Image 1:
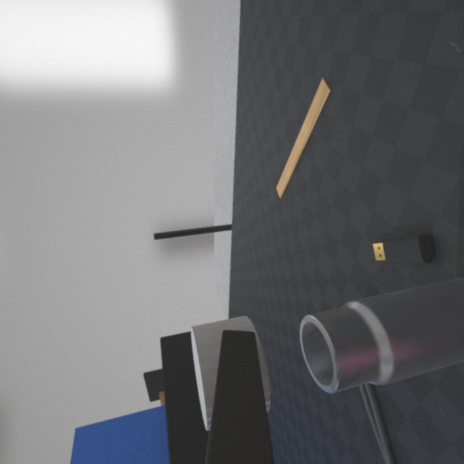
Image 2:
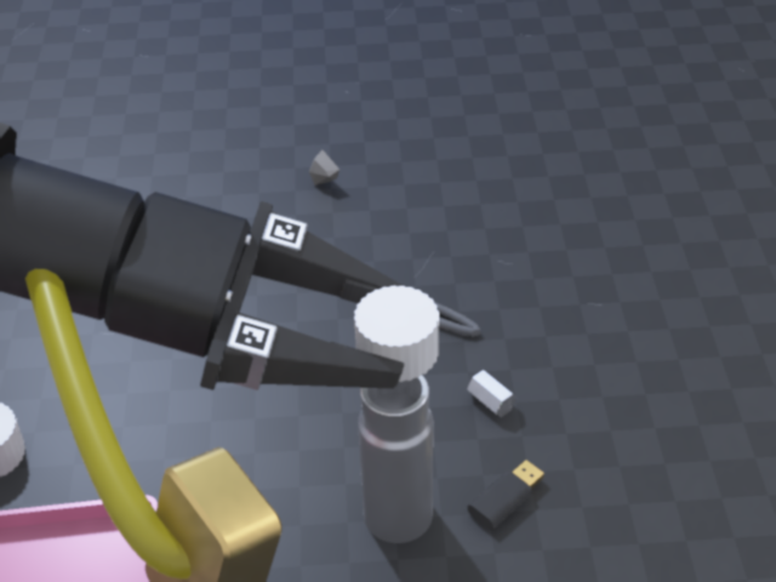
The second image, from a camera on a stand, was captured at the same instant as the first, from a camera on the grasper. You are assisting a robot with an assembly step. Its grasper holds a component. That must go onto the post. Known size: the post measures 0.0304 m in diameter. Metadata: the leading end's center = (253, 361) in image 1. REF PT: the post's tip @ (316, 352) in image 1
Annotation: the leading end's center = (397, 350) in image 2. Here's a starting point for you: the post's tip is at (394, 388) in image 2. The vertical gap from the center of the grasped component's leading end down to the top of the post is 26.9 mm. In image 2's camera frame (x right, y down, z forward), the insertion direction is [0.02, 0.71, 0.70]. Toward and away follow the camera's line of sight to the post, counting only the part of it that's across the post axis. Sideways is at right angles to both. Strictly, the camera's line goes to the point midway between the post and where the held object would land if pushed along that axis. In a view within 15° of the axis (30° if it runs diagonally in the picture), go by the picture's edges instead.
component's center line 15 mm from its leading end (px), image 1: (216, 370)
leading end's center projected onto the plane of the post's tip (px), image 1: (315, 346)
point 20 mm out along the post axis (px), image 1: (271, 364)

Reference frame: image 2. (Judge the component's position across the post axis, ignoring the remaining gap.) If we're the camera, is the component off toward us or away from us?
toward us

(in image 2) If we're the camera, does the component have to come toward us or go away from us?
away from us
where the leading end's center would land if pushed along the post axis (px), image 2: (398, 391)
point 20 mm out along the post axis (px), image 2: (393, 358)
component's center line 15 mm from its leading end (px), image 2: (396, 326)
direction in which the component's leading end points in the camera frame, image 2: [0.02, 0.71, 0.70]
